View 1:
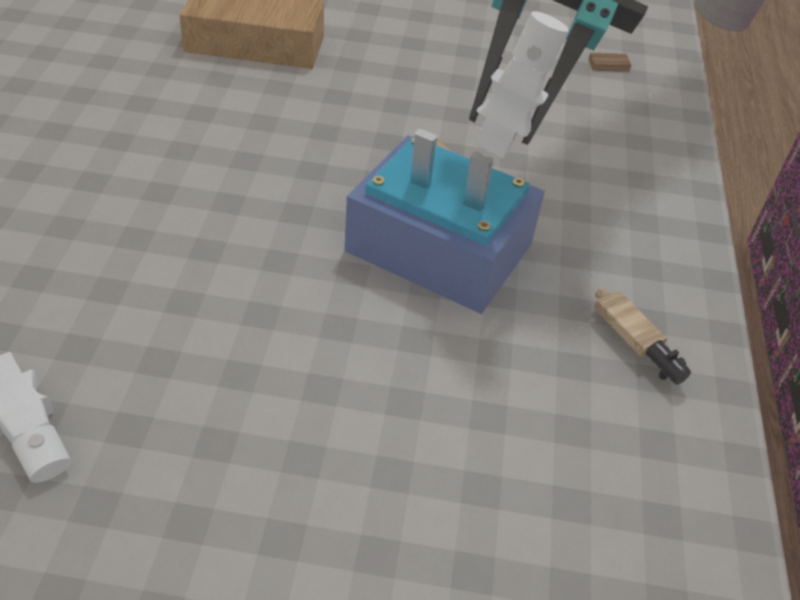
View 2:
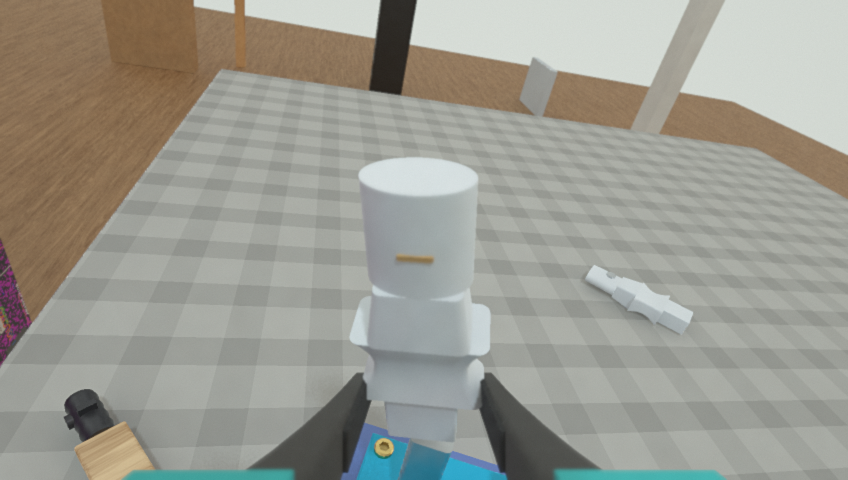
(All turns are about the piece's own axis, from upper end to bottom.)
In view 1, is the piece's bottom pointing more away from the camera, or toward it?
Away
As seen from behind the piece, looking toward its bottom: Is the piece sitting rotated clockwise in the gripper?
Yes
